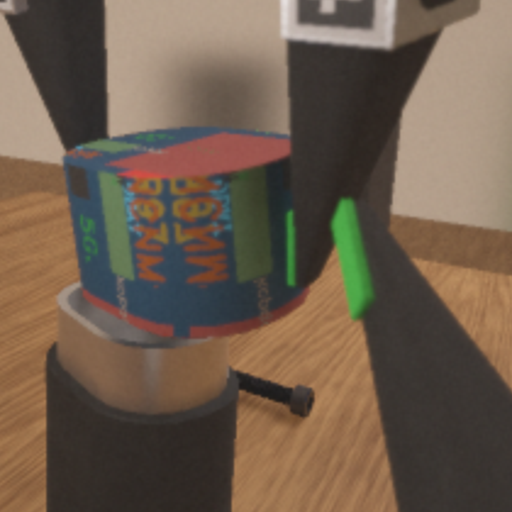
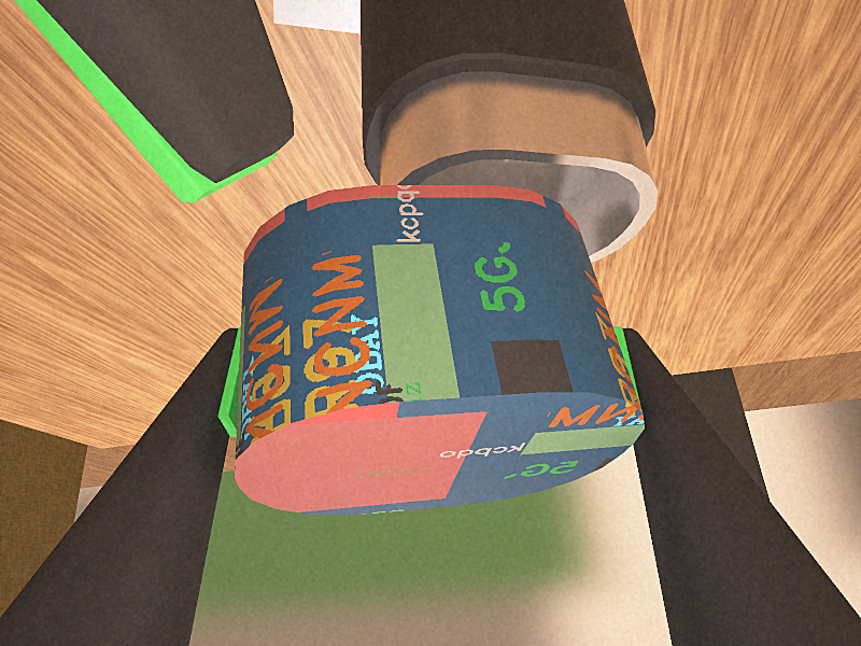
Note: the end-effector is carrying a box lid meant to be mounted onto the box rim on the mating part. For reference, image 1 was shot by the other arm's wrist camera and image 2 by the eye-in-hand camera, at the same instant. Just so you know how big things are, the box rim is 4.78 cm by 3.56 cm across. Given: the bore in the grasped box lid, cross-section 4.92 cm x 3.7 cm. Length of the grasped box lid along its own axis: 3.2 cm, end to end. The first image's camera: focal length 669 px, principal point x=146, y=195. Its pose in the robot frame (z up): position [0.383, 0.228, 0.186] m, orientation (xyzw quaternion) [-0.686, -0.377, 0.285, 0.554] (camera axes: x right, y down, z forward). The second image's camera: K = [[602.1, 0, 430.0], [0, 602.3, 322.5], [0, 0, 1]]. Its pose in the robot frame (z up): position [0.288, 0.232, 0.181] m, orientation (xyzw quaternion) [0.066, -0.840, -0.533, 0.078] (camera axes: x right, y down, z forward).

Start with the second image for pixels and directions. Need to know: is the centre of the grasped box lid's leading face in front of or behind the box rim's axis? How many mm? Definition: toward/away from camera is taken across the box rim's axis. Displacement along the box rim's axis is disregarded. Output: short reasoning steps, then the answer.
The second image: leading end at x=416, y=277, box rim at x=517, y=221
The first image: leading end at x=190, y=285, box rim at x=141, y=306
Let g be the gap along the axis, d the offset away from the second image's camera, and s the offset to the right in the second image
s ≈ -18.0 mm
In the second image it looks 6.1 mm out along the axis: 0.84 g + 0.55 d + 0.05 s = 6.1
In the first image it looks 11.0 mm across the axis (right is positive): 0.62 d - 0.78 s = 11.0
Solving: g = 11.5 mm, d = -4.9 mm
Final answer: In front, 4.9 mm

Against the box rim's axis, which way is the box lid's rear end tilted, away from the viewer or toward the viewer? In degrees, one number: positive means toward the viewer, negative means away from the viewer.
7

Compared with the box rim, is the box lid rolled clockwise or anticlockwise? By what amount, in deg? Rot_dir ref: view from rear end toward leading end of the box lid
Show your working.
Across its leading end, its midline runs from x=244, y=282 to x=571, y=272
Matched to the box rim, that would run from x=243, y=276 to x=568, y=278
So it's rolled about 3° anticlockwise
Final answer: Anticlockwise, 3°

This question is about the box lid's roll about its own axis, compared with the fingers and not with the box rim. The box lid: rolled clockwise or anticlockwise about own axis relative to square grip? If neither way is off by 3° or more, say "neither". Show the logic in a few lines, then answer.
Across its leading end, its midline runs from x=244, y=282 to x=571, y=272
Square in the fingers, that would run from x=248, y=295 to x=577, y=260
So it's rolled about 7° clockwise
Final answer: Clockwise

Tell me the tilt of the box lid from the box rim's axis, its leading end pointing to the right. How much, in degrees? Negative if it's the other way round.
-5
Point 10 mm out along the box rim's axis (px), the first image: x=142, y=269
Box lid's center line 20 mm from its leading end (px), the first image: x=181, y=200
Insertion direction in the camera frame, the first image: [-0.03, 0.97, 0.22]
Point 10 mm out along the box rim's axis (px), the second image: x=524, y=270
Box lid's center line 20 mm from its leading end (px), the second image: x=432, y=387
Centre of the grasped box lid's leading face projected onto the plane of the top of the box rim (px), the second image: x=412, y=216
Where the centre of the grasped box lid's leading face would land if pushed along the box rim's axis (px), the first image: x=188, y=333

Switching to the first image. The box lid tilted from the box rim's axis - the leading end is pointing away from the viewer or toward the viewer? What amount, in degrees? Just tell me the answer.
Away, 3°

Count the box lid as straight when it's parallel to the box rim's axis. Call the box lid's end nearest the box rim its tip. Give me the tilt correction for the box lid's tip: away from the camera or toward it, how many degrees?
Toward the camera, 3°
